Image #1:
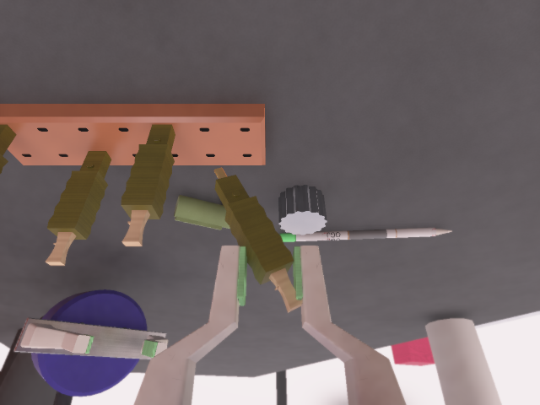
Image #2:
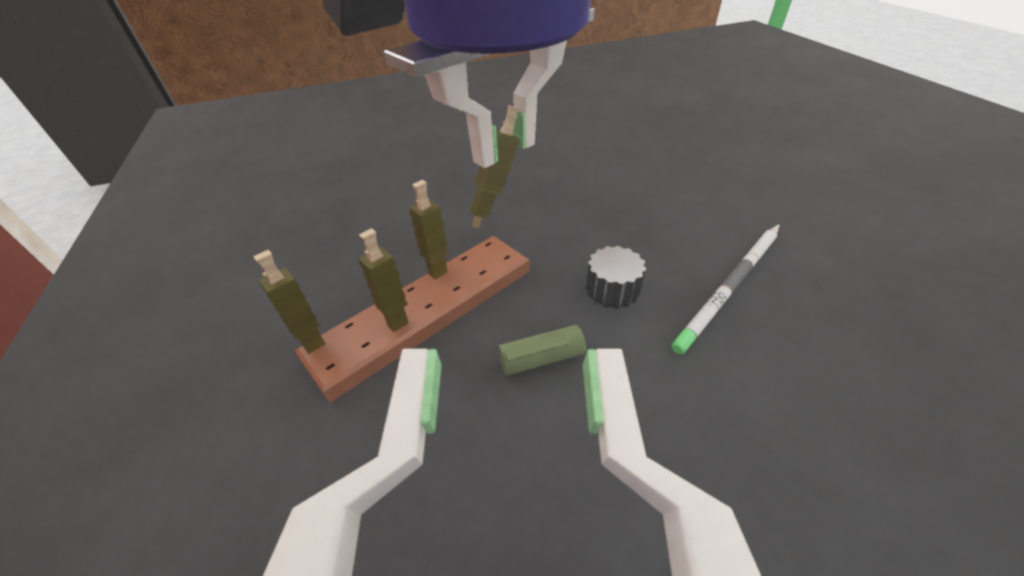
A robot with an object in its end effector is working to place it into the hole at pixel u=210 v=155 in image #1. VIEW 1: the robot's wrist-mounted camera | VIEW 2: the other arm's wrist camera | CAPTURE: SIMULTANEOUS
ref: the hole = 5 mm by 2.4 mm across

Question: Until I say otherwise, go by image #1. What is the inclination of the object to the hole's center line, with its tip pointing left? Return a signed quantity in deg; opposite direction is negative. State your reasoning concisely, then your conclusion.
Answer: Tip at (218, 169)
50 mm back along its center line: (268, 258)
If it were straight, that would be at (205, 271)
The difference has a component of 60.7 px right
At about 2.61 px/mm, that's 60.7 / 2.61 = 23.3 mm
Its rear end leans asin(23.3 / 50) = 28° that way, so its tip points left
Answer: 28
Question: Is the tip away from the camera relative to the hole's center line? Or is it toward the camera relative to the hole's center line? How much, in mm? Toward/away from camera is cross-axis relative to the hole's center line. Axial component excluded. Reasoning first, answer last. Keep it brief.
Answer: Image #1: tip at (218, 169), hole at (210, 155)
Image #2: tip at (475, 226), hole at (482, 272)
Let g be the gap along the axis, d the offset away from image #1's camera, and s the offset to the right in image #1
s ≈ 4.7 mm
In image #1 it looks 5.8 mm out along the axis: 0.74 g + 0.67 d - 0.01 s = 5.8
In image #2 it looks 27.8 mm out along the axis: 0.74 g - 0.63 d + 0.25 s = 27.8
Solving: g = 22.4 mm, d = -16.0 mm
Answer: Toward, 16.0 mm
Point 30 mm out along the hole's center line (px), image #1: (203, 200)
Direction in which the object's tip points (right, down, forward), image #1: [-0.47, -0.74, 0.47]
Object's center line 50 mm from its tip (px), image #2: (502, 145)
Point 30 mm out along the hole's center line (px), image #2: (478, 233)
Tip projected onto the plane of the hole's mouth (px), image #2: (478, 255)
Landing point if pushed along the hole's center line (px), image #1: (222, 135)
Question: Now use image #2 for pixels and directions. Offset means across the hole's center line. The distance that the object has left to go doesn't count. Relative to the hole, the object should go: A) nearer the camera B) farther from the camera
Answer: A
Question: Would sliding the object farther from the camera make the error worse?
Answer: Yes
